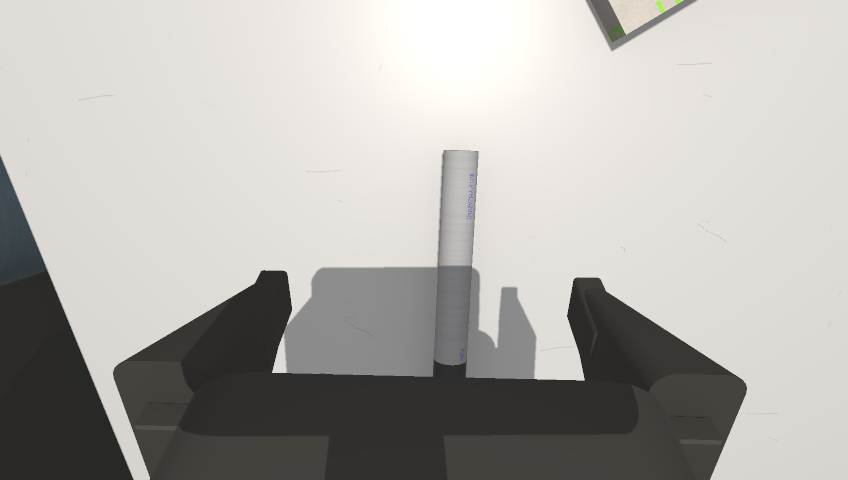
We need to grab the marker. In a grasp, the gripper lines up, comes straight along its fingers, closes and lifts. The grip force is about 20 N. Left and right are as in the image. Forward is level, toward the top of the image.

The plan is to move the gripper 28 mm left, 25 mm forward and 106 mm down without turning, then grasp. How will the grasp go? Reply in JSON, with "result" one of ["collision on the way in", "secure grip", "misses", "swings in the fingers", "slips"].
{"result": "collision on the way in"}

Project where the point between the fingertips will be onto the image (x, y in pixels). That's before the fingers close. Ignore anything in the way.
[370, 176]
